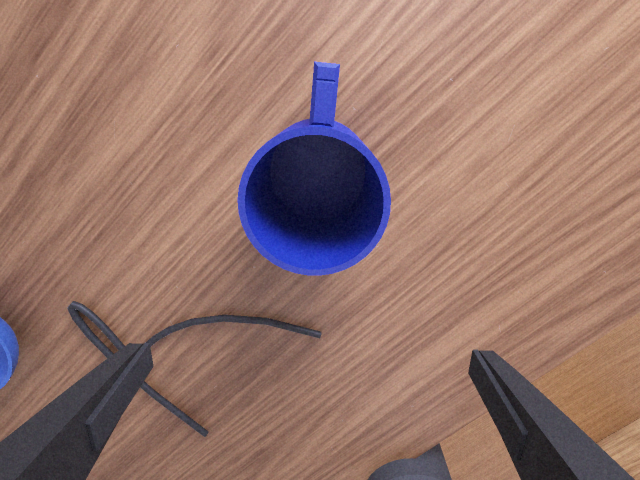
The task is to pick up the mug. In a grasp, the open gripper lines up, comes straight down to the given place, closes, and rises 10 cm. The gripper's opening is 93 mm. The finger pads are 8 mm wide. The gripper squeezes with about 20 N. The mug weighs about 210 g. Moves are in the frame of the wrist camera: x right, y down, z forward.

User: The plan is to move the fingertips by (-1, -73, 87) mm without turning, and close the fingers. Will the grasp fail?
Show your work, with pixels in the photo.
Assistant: Open fingertips: (224, 165) and (401, 168)
Their height above the table: 71 mm
Way in: clear.
The fingers overlap it by 22 mm from their tips.
Width at the pads: 69 mm
Once gripped, the pads press on it about 20° from head-on.
Weight: about 210 g
Center of mass: (317, 173), 9 mm horizontally from the middle of where it's gripped
The pads can hold that.
Answer: No.
